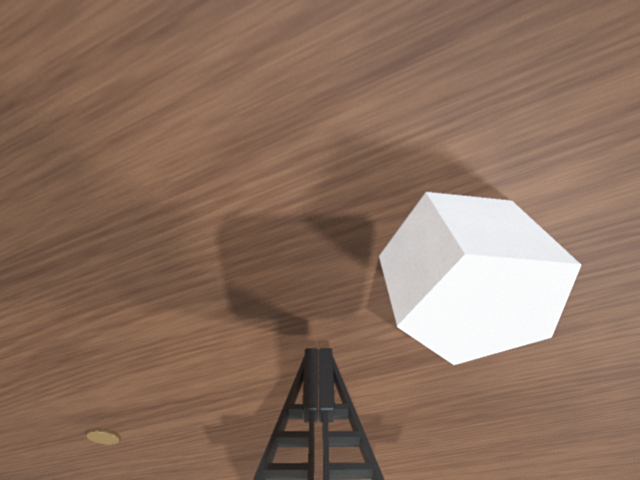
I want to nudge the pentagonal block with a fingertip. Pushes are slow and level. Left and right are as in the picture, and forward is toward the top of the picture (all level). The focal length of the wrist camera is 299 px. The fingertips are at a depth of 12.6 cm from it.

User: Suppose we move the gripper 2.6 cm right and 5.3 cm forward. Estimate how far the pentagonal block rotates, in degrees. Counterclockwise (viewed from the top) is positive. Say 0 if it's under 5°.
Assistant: -31

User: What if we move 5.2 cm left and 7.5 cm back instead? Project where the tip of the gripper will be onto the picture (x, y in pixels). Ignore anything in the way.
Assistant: [227, 431]

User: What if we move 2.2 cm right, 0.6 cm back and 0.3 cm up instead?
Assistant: [369, 370]
